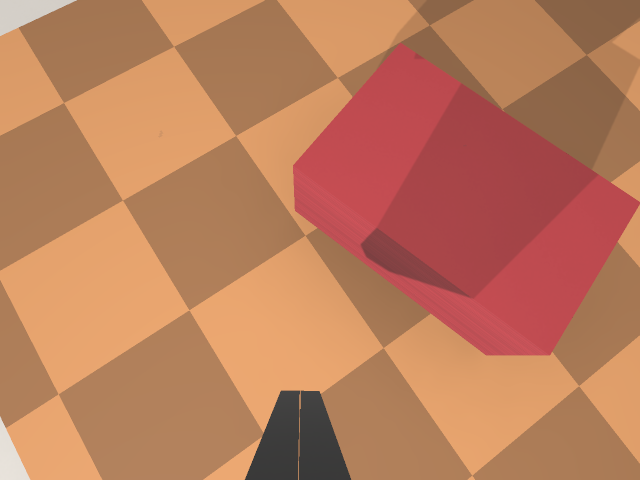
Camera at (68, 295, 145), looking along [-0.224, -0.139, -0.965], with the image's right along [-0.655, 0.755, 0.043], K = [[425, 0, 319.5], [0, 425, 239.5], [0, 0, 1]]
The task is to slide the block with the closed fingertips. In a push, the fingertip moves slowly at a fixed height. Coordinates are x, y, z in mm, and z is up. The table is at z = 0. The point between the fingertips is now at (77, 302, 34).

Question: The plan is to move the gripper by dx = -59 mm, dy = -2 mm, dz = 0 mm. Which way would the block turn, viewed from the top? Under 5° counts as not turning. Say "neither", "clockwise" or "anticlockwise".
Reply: neither

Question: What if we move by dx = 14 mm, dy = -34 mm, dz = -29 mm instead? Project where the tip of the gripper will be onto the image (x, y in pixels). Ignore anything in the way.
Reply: (188, 354)
